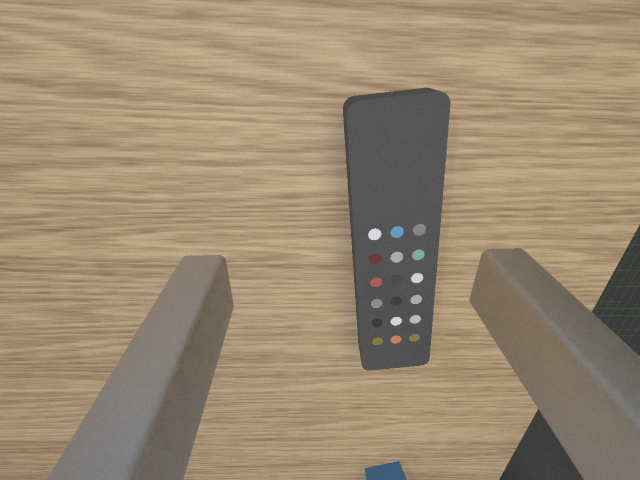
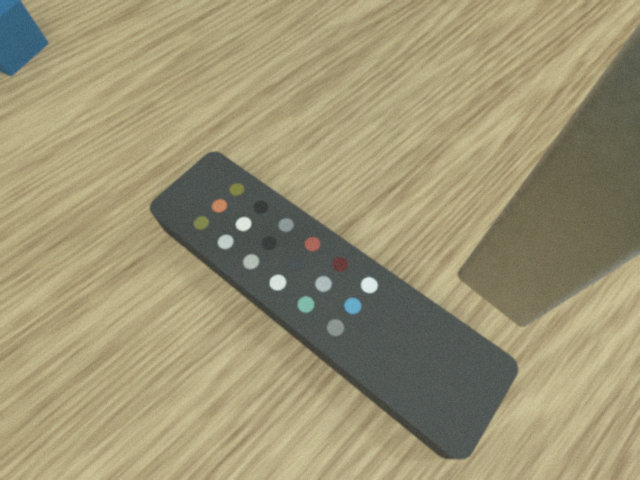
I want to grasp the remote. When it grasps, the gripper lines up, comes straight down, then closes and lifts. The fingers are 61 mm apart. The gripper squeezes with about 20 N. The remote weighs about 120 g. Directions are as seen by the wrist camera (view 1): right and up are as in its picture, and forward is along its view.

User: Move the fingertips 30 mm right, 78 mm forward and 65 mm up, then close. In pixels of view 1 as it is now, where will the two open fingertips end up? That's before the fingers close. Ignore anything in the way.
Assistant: (337, 127) and (463, 125)

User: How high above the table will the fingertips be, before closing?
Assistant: 10 mm

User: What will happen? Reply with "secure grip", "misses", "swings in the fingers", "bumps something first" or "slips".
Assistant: secure grip

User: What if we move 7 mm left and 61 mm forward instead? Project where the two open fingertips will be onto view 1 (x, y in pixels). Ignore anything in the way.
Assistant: (251, 264) and (392, 261)

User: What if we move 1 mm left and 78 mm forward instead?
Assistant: (271, 262) and (397, 259)

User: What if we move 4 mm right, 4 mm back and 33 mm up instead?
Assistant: (242, 143) and (498, 139)

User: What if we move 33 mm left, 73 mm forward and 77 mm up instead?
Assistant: (201, 96) and (332, 95)
